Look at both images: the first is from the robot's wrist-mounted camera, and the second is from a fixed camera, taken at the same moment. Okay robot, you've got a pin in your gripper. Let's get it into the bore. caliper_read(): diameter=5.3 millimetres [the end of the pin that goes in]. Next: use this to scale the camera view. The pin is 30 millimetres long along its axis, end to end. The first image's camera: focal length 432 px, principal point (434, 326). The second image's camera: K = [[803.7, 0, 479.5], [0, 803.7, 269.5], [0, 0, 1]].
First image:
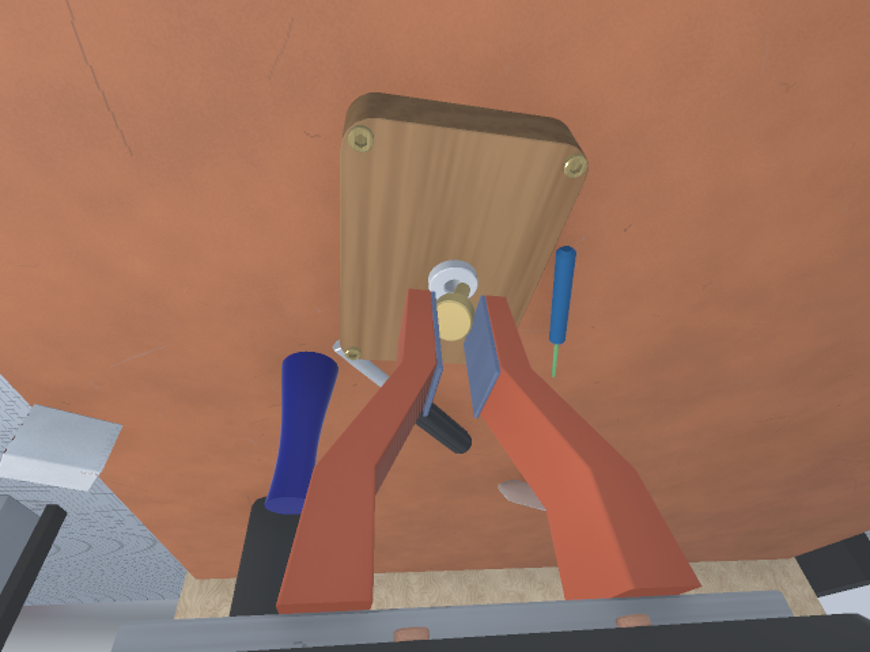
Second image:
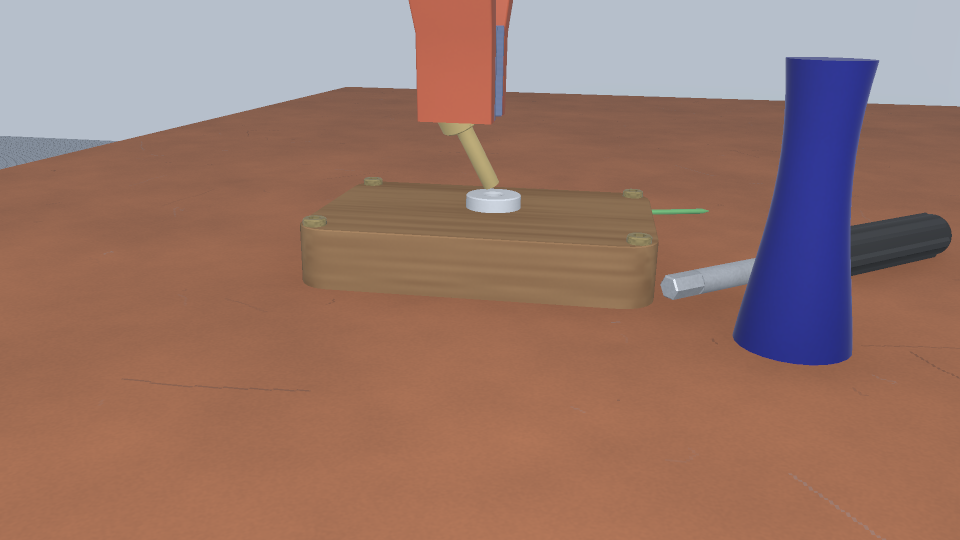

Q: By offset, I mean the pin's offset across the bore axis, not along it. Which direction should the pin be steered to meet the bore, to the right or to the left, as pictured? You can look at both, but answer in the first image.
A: It should be steered to the left.
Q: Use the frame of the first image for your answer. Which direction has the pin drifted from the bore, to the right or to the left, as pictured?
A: It has drifted to the right.
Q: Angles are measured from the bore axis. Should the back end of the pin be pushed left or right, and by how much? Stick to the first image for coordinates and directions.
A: Right, 10°
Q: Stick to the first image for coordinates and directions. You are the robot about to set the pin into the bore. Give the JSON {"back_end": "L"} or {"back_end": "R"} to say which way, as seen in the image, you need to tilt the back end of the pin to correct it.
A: {"back_end": "R"}
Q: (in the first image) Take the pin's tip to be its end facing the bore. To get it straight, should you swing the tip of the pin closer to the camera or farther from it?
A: closer
